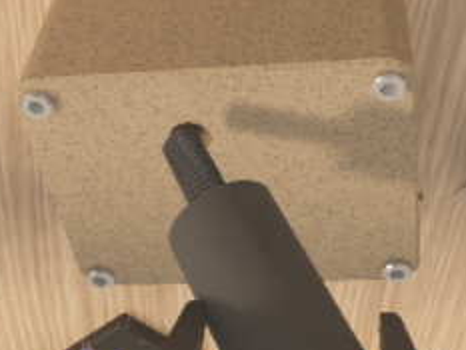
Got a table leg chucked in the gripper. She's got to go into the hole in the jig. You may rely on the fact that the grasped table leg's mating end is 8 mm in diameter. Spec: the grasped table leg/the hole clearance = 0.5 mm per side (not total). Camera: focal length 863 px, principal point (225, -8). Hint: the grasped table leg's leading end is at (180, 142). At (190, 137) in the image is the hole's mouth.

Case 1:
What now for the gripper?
Swing the table leg's back end 29° left, pivoting on its tip. Shift the table leg 2 mm right and 9 mm to the far side. Then slide it straight in.

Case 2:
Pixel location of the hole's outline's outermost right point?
(211, 141)

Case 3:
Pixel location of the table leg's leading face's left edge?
(161, 147)

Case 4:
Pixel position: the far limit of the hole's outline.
(187, 152)

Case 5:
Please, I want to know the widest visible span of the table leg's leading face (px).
40 px

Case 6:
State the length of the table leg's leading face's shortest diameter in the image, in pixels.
24 px

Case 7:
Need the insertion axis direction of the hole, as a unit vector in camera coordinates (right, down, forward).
[0.08, -0.59, 0.81]

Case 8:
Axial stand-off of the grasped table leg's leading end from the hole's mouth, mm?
10 mm

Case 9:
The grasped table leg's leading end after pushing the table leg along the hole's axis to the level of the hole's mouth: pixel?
(186, 107)
